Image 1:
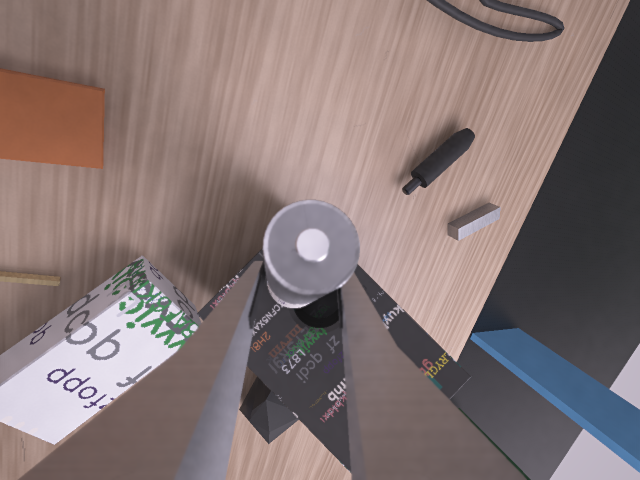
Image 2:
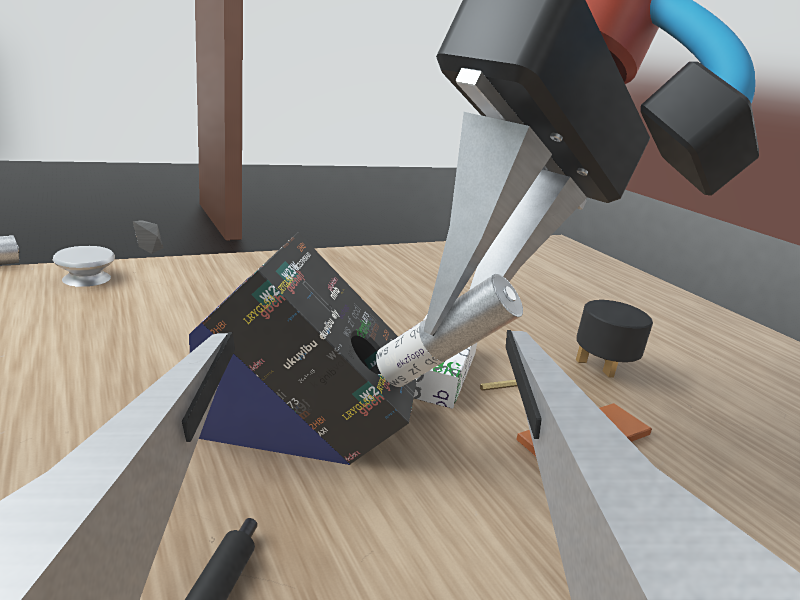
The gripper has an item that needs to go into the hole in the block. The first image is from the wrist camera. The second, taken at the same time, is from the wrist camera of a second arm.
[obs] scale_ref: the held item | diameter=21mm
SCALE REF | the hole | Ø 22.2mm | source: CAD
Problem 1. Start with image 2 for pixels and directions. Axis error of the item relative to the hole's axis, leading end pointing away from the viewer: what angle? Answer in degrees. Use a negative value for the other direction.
10.6
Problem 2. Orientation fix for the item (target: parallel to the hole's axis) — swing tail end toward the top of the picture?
Yes
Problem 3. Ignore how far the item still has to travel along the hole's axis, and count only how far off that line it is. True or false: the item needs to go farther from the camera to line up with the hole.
False
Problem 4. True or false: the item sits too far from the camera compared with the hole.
True
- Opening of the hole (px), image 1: [319, 300]
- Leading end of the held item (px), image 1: [294, 281]
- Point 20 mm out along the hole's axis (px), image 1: [319, 306]
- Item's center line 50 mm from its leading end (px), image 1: [304, 260]
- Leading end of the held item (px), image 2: [391, 367]
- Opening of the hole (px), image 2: [370, 352]
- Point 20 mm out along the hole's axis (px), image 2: [401, 328]
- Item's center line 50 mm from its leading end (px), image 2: [471, 317]
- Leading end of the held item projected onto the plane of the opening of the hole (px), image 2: [388, 369]
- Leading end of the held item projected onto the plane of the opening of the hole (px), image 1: [294, 281]
